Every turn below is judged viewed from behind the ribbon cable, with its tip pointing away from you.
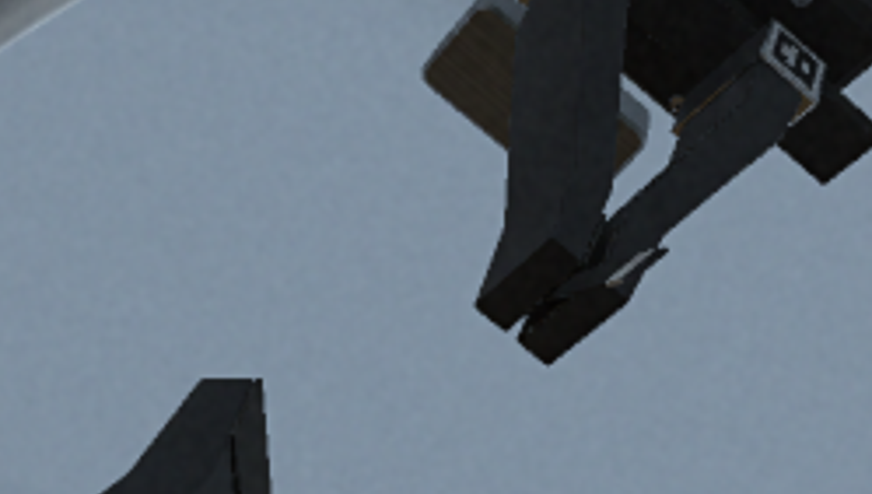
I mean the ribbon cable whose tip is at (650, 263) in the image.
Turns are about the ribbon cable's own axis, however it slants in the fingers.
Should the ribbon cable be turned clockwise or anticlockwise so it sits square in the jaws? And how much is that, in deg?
Clockwise, 15 degrees

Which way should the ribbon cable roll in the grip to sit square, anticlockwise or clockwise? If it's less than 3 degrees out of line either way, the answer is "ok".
Clockwise
